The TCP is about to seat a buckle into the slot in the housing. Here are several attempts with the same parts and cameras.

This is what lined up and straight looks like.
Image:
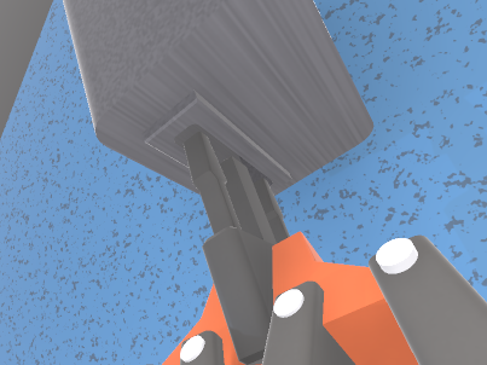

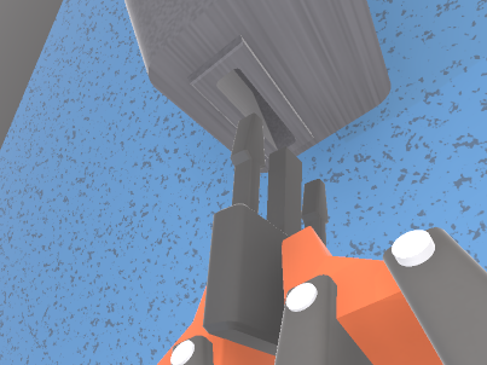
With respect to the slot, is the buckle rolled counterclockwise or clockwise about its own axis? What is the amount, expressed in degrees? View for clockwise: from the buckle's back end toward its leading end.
8° counterclockwise

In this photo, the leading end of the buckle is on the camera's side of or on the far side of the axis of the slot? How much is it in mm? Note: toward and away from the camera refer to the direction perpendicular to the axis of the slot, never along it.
1.6 mm to the camera's side

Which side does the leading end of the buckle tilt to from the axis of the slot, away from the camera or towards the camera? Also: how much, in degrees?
9° away

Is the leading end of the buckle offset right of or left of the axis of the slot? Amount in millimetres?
1.3 mm right

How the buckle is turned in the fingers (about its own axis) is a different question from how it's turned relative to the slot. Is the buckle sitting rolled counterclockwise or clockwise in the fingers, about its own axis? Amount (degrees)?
4° counterclockwise

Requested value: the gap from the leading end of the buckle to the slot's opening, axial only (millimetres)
13.9

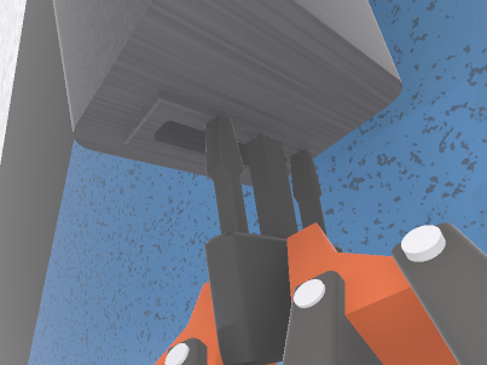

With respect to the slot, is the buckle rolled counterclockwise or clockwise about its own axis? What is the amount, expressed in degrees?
2° clockwise

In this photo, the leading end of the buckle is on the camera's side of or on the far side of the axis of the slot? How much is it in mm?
0.2 mm to the camera's side

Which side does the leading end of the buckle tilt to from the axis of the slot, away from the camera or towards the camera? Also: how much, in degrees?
5° towards

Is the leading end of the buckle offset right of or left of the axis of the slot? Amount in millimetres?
7.6 mm right

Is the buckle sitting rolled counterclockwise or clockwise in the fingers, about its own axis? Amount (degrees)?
15° counterclockwise

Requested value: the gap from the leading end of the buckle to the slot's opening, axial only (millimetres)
0.5

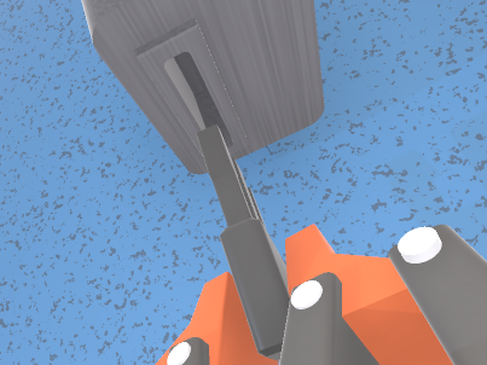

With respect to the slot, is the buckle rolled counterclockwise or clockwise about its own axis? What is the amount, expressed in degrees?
0°

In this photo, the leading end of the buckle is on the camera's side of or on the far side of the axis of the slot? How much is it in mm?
0.1 mm to the camera's side

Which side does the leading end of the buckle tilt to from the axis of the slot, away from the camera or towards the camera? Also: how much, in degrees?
0°

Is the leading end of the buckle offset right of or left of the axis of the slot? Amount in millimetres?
0.6 mm right

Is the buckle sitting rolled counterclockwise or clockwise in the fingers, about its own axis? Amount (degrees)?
16° clockwise

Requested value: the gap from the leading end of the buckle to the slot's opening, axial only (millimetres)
17.0

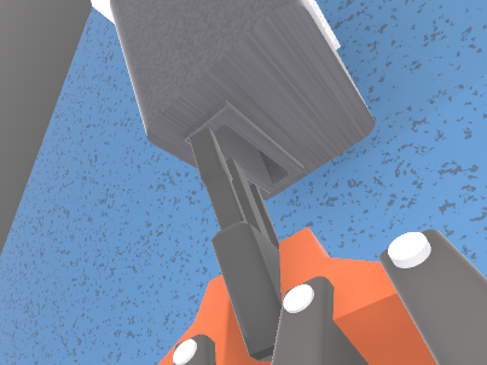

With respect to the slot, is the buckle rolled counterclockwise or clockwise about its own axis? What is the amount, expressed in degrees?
12° clockwise

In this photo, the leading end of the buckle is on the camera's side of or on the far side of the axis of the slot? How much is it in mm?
15.6 mm to the camera's side

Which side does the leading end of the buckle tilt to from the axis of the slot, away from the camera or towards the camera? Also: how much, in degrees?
1° towards

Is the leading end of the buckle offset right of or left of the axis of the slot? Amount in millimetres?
6.2 mm left

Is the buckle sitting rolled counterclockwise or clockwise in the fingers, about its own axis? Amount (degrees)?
9° clockwise

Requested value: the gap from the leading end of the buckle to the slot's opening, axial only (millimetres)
10.4

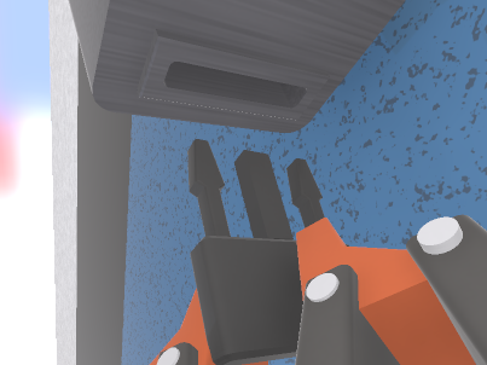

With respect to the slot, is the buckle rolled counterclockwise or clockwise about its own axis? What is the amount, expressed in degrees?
1° clockwise

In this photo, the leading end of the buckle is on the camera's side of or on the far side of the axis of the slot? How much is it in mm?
7.4 mm to the far side

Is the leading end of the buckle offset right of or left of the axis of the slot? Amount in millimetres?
3.8 mm left

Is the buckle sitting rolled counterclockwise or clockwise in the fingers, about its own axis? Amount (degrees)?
28° counterclockwise

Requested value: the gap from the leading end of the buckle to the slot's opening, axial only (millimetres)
11.2

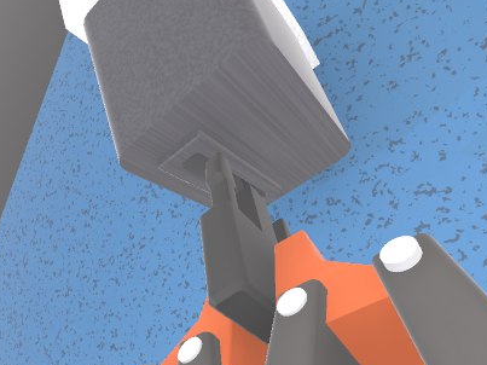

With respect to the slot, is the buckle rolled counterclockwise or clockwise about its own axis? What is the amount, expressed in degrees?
2° clockwise

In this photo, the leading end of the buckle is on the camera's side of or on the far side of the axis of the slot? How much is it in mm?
3.9 mm to the camera's side

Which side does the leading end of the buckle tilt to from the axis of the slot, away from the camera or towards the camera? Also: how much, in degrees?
25° away

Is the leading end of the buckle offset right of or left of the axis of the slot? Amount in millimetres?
3.7 mm right

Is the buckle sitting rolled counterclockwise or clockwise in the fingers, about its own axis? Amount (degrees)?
1° counterclockwise

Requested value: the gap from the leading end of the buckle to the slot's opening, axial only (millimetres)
8.5
